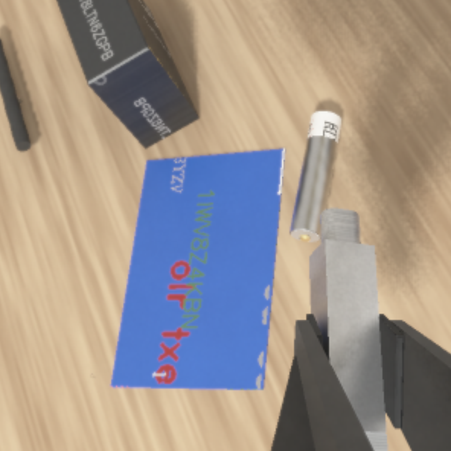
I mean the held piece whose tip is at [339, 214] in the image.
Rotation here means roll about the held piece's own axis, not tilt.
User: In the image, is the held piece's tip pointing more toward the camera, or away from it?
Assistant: Away
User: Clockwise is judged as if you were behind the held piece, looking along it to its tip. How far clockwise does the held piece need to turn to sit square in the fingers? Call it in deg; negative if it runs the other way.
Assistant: -17
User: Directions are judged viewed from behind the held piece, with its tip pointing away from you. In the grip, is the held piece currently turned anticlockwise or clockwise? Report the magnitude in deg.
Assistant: Clockwise, 17°
